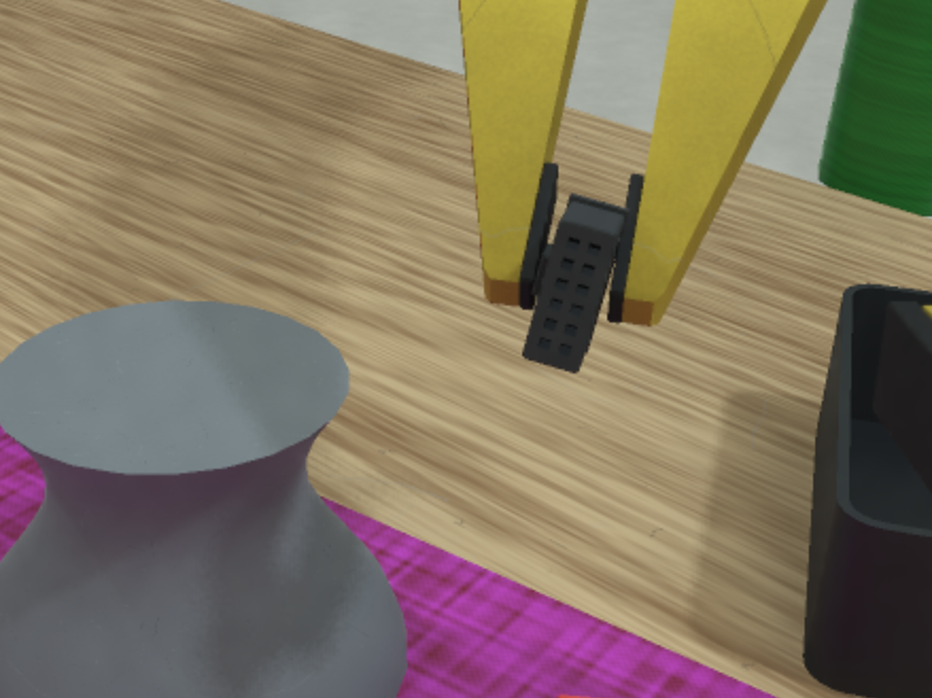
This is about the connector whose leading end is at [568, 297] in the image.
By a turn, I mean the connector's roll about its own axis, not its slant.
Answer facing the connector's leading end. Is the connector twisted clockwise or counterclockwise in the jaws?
Clockwise
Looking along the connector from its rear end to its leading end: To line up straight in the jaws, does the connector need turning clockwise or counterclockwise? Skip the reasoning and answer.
Clockwise
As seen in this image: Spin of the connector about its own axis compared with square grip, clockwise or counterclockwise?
Clockwise
